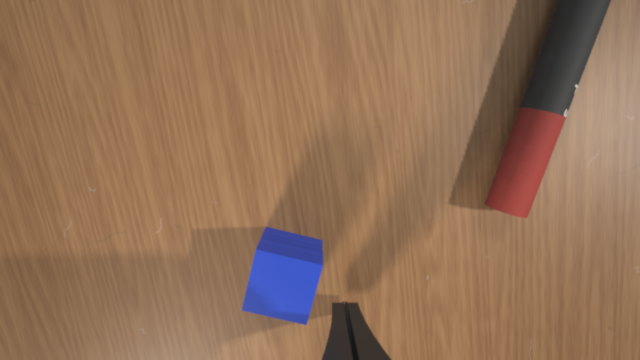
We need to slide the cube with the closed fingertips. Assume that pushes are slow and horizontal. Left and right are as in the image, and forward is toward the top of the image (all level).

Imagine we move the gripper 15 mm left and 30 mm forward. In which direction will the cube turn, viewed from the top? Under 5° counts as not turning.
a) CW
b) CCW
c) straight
b

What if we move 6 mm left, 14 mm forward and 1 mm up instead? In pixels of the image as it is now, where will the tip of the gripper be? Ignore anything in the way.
(330, 281)

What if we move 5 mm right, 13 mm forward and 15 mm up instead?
(360, 302)

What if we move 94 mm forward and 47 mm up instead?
(362, 79)
